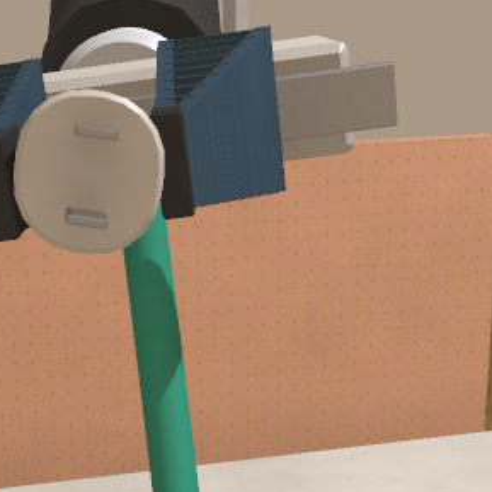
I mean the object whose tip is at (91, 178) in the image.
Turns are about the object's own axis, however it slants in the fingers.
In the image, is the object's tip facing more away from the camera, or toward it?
toward
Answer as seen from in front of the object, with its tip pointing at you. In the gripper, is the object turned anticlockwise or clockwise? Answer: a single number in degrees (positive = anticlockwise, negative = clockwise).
-15
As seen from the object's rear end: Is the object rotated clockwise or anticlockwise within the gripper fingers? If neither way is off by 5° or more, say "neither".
anticlockwise
